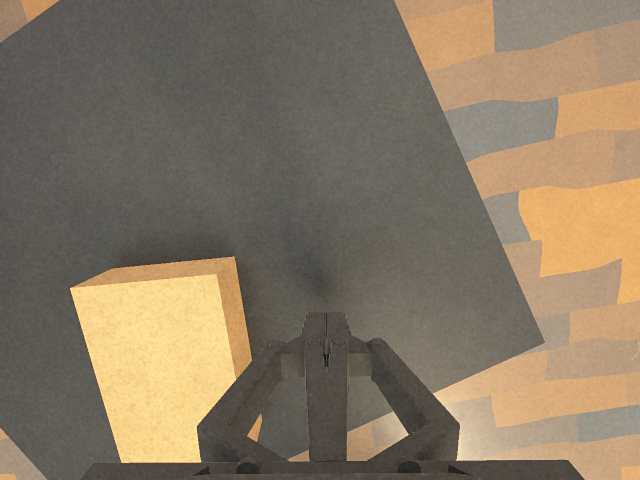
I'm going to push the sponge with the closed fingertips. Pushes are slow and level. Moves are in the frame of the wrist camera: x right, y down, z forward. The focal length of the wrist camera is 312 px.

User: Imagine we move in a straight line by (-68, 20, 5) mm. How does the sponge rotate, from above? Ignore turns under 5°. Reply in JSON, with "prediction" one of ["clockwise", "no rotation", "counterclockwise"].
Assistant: {"prediction": "no rotation"}

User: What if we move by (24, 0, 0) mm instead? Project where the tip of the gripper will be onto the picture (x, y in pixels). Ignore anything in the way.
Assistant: (373, 321)

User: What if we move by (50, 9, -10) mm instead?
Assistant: (433, 347)

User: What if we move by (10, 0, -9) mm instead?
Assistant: (347, 326)

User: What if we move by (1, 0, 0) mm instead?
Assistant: (327, 321)

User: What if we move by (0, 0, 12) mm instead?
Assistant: (325, 315)

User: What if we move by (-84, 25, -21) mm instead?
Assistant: (133, 391)
